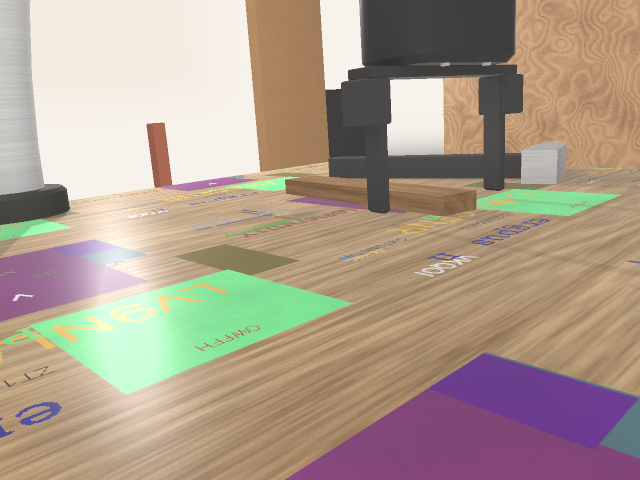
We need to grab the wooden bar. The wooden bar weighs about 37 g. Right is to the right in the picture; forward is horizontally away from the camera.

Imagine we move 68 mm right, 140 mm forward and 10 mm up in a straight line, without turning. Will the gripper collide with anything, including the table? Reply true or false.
true
